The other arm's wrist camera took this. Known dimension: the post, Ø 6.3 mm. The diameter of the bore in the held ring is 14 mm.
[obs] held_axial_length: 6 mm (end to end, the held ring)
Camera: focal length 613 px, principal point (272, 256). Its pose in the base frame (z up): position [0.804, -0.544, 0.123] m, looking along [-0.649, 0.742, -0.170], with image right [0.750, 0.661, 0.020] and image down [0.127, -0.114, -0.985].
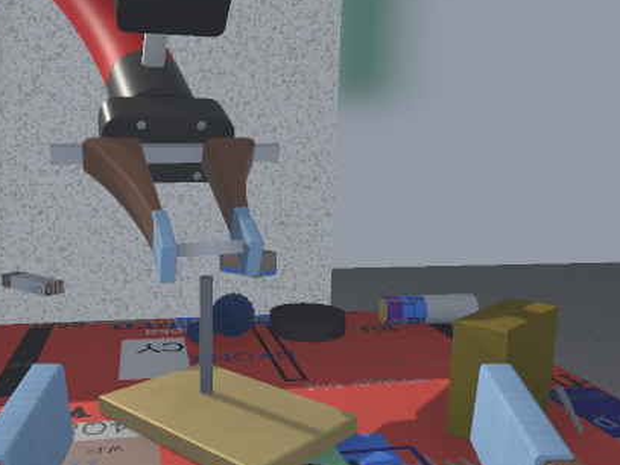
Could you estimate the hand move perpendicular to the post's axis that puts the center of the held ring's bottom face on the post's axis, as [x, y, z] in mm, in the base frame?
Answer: [-0.4, -0.7, 0.0]
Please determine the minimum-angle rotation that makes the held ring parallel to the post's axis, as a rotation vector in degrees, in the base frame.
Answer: [4, 10, 0]
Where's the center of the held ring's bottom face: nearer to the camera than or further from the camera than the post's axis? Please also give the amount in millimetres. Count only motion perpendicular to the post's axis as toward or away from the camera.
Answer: Can't tell exactly from this view: probably between 12.0 mm nearer and 3.0 mm further. A closer look or another angle would help.
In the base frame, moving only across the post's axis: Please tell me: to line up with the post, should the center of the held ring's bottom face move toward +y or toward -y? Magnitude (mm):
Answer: -y, 0.7 mm
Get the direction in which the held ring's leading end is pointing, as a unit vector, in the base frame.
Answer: [0.17, -0.06, -0.98]
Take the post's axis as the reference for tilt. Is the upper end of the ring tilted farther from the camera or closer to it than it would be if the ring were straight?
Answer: farther
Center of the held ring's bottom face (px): (208, 255)
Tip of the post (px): (206, 276)
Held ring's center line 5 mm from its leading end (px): (207, 244)
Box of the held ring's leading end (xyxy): [172, 252, 243, 257]
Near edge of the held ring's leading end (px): (207, 255)
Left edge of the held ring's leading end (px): (172, 257)
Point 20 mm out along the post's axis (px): (206, 233)
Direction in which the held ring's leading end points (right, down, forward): [0.06, 1.00, 0.01]
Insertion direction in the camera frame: [-0.02, 0.99, 0.17]
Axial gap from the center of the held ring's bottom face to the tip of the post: 10.0 mm
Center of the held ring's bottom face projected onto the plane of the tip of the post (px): (208, 276)
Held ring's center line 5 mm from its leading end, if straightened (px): (208, 244)
